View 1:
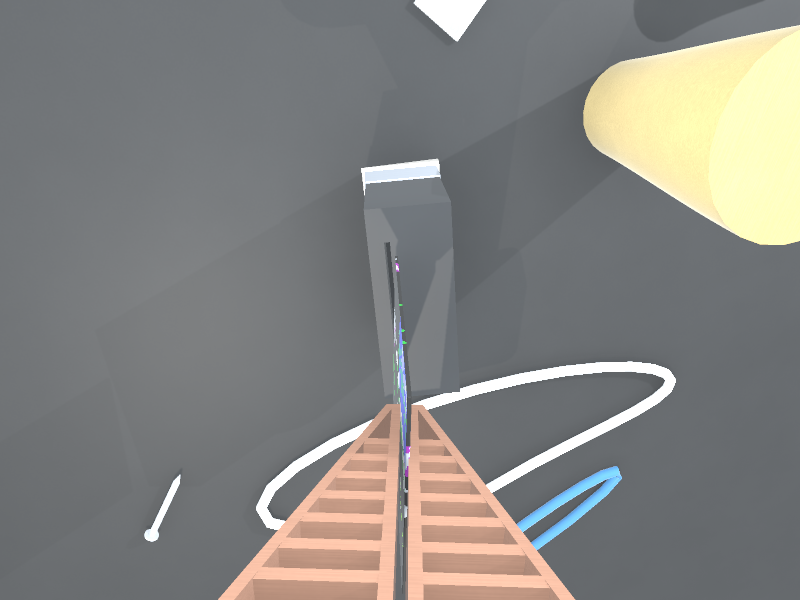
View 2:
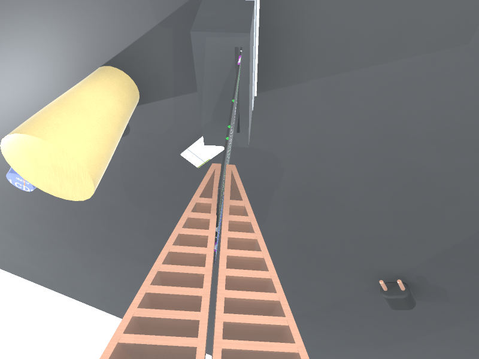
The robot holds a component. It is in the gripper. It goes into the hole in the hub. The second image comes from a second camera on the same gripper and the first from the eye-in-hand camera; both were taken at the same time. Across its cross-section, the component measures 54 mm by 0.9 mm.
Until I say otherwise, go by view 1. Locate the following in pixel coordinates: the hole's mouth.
(394, 315)
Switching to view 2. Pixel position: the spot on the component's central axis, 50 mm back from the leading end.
(226, 162)
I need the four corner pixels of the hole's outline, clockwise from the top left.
(234, 47), (238, 47), (239, 132), (236, 132)
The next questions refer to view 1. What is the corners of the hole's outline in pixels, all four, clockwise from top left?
(384, 243), (389, 243), (403, 380), (397, 380)
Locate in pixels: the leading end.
(395, 328)
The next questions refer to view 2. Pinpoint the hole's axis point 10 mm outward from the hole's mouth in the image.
(235, 105)
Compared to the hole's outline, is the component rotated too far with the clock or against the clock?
with
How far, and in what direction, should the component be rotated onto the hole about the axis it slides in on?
6 degrees counterclockwise
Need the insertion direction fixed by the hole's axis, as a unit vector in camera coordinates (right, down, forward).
[0.09, -0.76, 0.65]
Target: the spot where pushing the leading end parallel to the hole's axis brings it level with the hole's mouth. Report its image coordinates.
(237, 89)
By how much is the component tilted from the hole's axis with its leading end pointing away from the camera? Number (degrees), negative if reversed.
-1
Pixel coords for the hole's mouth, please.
(237, 94)
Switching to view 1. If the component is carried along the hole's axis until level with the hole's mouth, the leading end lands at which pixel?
(394, 323)
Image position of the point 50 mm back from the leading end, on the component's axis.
(400, 409)
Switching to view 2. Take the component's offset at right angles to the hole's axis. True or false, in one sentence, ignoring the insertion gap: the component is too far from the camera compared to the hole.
False, it is not too far from the camera.
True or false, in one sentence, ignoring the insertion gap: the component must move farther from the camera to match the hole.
True, it must move farther from the camera.
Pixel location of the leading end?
(236, 94)
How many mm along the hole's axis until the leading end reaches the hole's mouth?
3.8 mm
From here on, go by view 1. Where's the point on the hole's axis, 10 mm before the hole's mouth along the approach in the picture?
(394, 328)
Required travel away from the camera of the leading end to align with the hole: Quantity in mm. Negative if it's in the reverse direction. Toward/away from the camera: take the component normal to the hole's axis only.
-3.1
